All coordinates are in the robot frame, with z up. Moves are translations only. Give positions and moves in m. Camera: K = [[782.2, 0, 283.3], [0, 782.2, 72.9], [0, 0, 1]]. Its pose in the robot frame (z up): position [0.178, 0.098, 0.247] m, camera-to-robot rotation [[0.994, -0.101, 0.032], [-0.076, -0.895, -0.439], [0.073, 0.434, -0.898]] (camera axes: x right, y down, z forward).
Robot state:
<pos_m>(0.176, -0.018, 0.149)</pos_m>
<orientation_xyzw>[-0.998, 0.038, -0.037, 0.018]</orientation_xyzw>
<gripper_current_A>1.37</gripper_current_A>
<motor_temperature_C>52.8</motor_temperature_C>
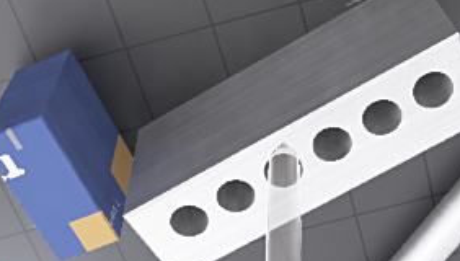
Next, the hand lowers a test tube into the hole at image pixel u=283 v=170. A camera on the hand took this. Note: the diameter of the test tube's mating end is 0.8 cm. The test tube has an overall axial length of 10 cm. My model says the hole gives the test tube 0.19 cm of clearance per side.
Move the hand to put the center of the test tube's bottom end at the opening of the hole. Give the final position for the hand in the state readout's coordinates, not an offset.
(0.175, -0.032, 0.141)
